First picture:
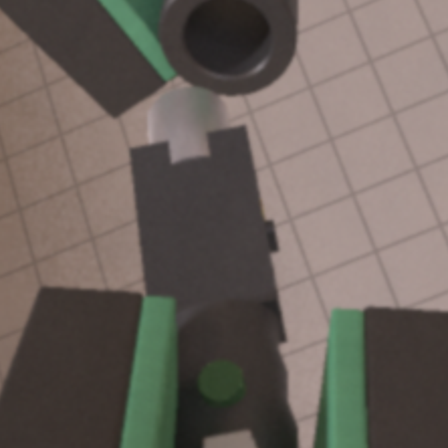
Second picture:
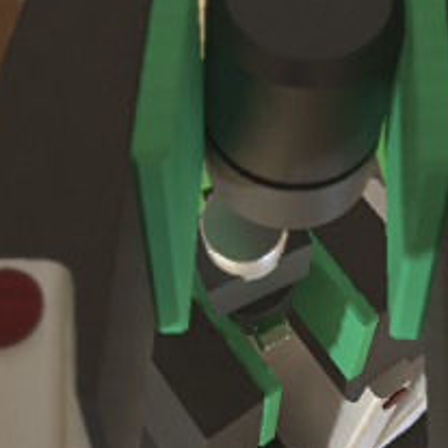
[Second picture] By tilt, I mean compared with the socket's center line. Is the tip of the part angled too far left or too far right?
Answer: Too far left
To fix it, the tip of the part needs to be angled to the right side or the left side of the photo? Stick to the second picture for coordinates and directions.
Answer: It needs to be angled to the right side.
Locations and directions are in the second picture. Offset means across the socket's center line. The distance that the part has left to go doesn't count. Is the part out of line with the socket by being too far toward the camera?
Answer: Yes
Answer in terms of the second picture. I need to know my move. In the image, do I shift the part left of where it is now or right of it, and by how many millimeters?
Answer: Right of it, 3.5 mm
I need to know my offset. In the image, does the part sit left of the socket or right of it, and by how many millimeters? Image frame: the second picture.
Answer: Left of it, 3.5 mm
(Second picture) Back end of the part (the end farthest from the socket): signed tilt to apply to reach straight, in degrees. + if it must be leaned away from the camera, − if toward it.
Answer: -15°
